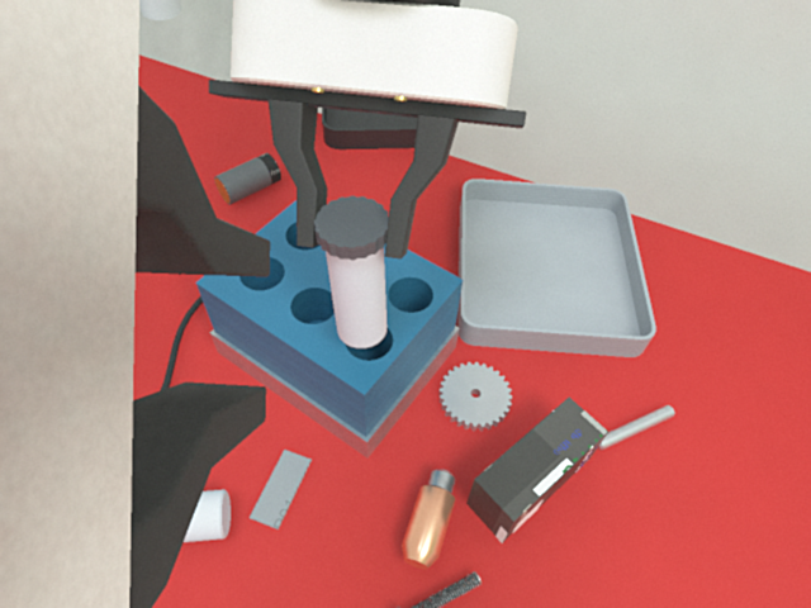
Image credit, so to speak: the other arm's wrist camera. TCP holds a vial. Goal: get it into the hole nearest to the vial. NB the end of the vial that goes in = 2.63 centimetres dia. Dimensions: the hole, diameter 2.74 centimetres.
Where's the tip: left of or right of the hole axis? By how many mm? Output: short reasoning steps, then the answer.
Tip at [362, 328], hole at [369, 340]
Gap along the axis ≈ 21.3 mm
Pushed straight in, it lands at [363, 350]
Its miss has a component of 6.4 px left
Scale that way ≈ 1.77 px/mm
Offset = 6.4 / 1.77 = 3.6 mm
Answer: Left, 3.6 mm
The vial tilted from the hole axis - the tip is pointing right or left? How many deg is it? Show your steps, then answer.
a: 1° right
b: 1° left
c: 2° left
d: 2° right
Tip at [362, 328]
50 mm back along its center line: [356, 264]
If it were straight, that would be at [359, 267]
The difference has a component of 3.5 px left
At about 2.14 px/mm, that's 3.5 / 2.14 = 1.6 mm
Its top leans asin(1.6 / 50) = 2° that way, so its tip points right
Answer: d
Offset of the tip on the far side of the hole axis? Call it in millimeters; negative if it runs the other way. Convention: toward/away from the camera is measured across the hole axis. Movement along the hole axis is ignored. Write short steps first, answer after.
Tip at [362, 328], hole at [369, 340]
Gap along the axis ≈ 21.3 mm
Pushed straight in, it lands at [363, 350]
Its miss has a component of 10.0 px towards the camera
Scale that way ≈ 1.48 px/mm
Offset = 10.0 / 1.48 = 6.8 mm
Answer: -6.8
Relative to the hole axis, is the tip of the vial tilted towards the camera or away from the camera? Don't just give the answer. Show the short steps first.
Tip at [362, 328]
50 mm back along its center line: [356, 264]
If it were straight, that would be at [359, 267]
The difference has a component of 3.2 px away from the camera
At about 1.62 px/mm, that's 3.2 / 1.62 = 2.0 mm
Its top leans asin(2.0 / 50) = 2° that way, so its tip points towards the camera
Answer: Towards
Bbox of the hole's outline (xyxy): [345, 320, 393, 360]
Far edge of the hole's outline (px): [368, 320]
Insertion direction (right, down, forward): [-0.03, 0.60, 0.80]
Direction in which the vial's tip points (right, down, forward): [0.00, 0.63, 0.77]
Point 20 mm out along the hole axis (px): [368, 319]
